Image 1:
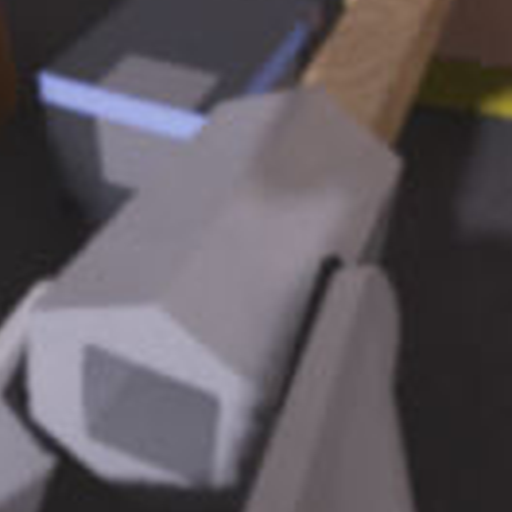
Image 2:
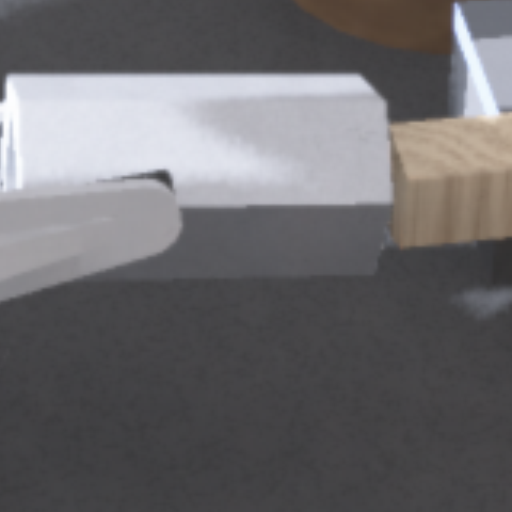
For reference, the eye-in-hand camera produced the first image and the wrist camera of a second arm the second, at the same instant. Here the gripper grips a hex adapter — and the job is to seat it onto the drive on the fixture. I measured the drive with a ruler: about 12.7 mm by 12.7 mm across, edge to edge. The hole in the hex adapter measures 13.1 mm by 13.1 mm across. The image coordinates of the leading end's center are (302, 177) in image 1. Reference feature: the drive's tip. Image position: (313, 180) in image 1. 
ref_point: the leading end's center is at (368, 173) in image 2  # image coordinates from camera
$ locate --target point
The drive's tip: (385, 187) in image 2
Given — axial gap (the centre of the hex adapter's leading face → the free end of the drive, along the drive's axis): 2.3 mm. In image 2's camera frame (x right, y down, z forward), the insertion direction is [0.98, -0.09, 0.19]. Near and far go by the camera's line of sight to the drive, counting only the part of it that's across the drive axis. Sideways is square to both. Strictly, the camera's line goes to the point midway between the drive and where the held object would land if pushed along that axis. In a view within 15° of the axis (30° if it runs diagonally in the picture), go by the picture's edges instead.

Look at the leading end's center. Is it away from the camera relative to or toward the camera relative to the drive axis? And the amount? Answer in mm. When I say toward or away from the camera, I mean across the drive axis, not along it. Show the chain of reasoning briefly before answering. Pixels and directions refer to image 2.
Image 2: leading end at (368, 173), drive at (385, 187)
Image 1: leading end at (302, 177), drive at (313, 180)
Let g be the gap along the axis, d the offset away from image 2's camera, and s the offset downward in image 2
s ≈ -2.0 mm
In image 2 it looks 2.2 mm out along the axis: 0.98 g + 0.19 d = 2.2
In image 1 it looks 0.3 mm out along the axis: 0.64 g + 0.68 d + 0.37 s = 0.3
Solving: g = 2.4 mm, d = -0.7 mm
=> toward, 0.7 mm
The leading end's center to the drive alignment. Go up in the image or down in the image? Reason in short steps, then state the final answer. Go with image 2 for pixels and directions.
Leading end at (368, 173), drive at (385, 187)
Gap along the axis ≈ 2.3 mm
Pushed straight on, it lands at (385, 172)
Its miss has a component of 14.7 px up in the image
Scale that way ≈ 7.31 px/mm
Offset = 14.7 / 7.31 = 2.0 mm
=> down
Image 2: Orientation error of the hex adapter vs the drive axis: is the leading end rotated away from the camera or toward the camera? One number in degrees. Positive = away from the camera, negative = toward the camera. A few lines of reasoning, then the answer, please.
If it were straight, the hex adapter would be seen about 79° from end-on
It's seen about 75° from end-on
Its tail end leans 79 - 75 = 4° toward the camera, so its leading end points away from the camera
=> 4
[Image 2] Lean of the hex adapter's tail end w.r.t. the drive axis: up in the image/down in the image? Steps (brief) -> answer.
Leading end at (368, 173)
30 mm back along its center line: (150, 176)
If it were straight, that would be at (149, 195)
The difference has a component of 18.8 px up in the image
At about 7.49 px/mm, that's 18.8 / 7.49 = 2.5 mm
Its tail end leans asin(2.5 / 30) = 5° that way, so its leading end points down in the image
=> up
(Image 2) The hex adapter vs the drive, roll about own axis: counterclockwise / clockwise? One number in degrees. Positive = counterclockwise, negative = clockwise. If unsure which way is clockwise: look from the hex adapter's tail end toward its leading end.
-8
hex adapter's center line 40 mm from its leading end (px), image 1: (182, 364)
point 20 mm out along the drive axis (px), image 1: (264, 275)
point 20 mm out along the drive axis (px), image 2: (241, 201)
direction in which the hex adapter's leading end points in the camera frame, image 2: [0.97, -0.01, 0.25]
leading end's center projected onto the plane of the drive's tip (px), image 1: (307, 167)
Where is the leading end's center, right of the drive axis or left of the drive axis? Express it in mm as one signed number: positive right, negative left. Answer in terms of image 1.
-1.5
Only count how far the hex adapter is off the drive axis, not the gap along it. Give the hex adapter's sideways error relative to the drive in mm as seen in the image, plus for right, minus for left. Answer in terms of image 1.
-1.5 mm
